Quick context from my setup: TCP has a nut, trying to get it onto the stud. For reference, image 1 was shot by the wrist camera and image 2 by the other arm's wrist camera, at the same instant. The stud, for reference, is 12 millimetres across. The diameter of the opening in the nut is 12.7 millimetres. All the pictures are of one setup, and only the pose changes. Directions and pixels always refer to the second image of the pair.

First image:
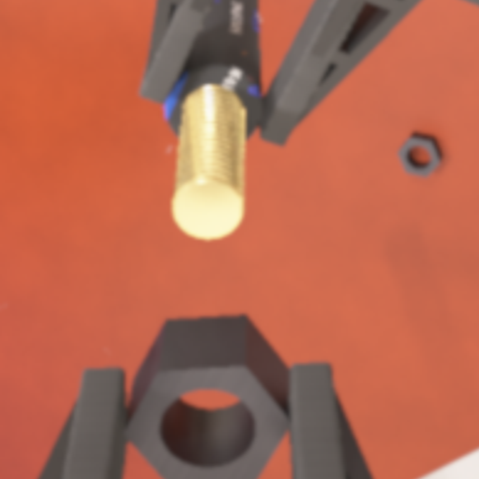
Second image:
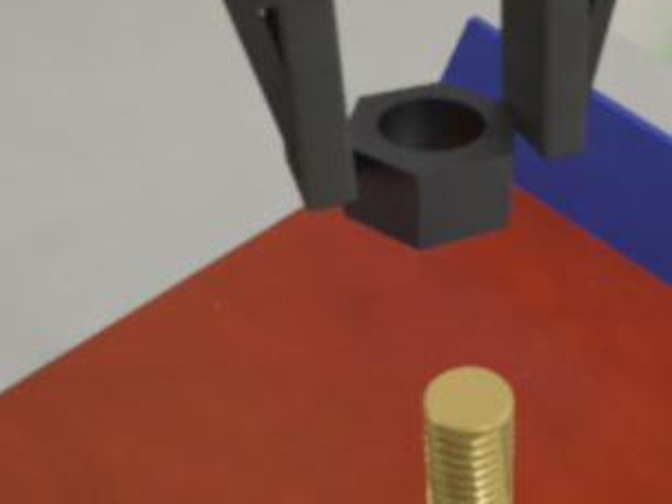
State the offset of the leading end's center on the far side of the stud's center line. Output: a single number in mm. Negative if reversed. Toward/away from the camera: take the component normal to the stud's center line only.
6.8
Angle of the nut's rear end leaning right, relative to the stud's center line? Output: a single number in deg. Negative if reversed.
1.9
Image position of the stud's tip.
(468, 397)
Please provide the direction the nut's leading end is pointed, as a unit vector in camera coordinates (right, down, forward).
[-0.04, 0.85, 0.52]
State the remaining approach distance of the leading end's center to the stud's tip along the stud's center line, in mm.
26.6 mm

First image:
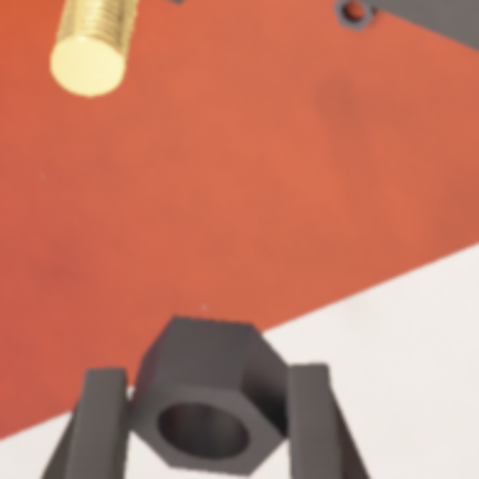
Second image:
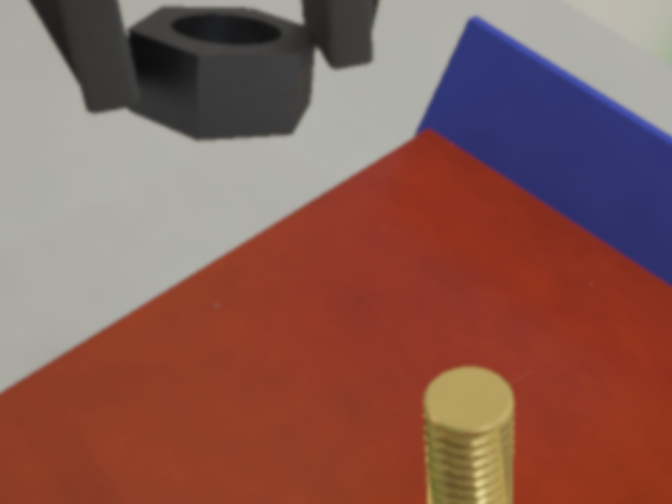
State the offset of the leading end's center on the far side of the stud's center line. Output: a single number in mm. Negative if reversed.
19.0
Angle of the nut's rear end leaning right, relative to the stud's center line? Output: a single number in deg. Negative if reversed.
10.2
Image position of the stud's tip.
(468, 397)
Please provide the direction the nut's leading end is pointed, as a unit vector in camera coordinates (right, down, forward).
[-0.16, 0.91, 0.38]
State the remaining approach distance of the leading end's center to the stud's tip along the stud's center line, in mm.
35.2 mm

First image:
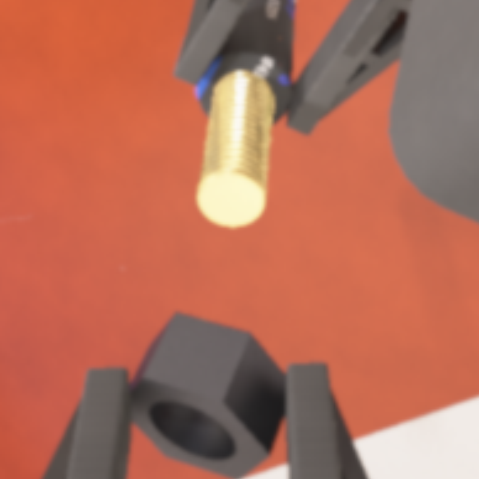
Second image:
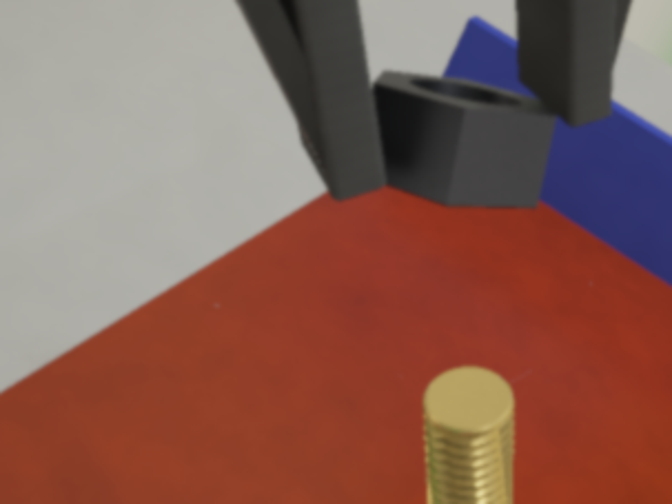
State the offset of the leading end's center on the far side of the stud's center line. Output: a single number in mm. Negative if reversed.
0.4
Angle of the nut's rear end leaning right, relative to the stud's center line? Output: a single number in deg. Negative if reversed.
12.1
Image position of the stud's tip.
(468, 397)
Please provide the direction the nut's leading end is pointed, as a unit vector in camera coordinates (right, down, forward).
[-0.19, 0.96, 0.20]
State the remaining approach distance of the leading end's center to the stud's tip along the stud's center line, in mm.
32.5 mm

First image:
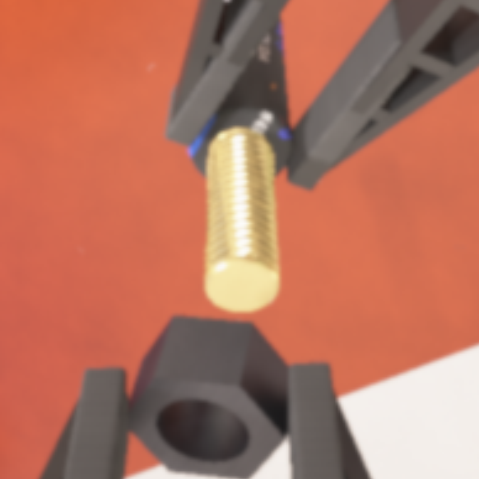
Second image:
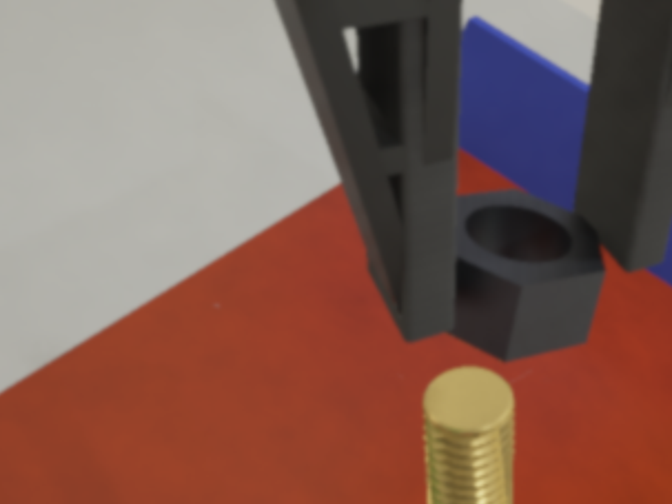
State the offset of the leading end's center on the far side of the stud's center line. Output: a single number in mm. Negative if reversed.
-1.1
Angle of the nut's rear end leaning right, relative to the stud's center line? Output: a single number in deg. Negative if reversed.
10.1
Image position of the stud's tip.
(468, 397)
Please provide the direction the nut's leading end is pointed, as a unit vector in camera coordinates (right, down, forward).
[-0.17, 0.90, 0.41]
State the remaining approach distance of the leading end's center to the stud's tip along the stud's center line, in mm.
16.0 mm

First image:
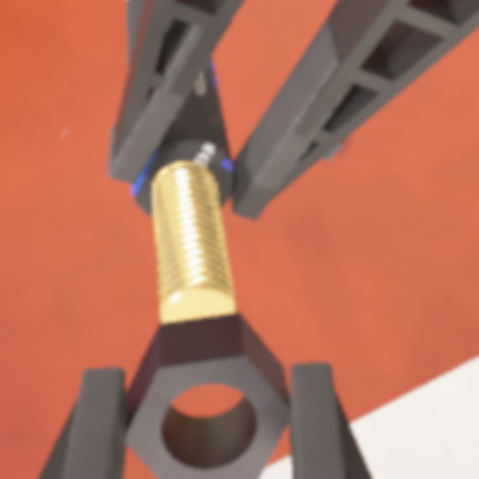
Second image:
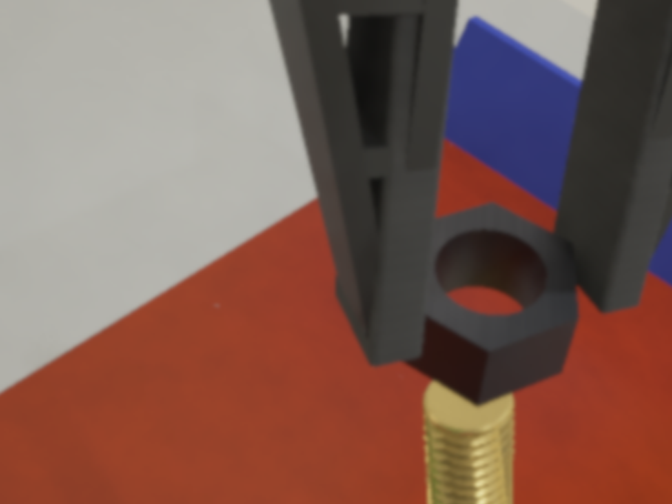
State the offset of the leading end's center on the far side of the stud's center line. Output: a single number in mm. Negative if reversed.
-3.0
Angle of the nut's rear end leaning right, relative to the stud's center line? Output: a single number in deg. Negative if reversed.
7.5
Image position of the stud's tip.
(468, 397)
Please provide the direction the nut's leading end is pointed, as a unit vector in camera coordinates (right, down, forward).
[-0.14, 0.77, 0.63]
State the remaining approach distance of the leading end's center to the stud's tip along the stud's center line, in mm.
14.2 mm
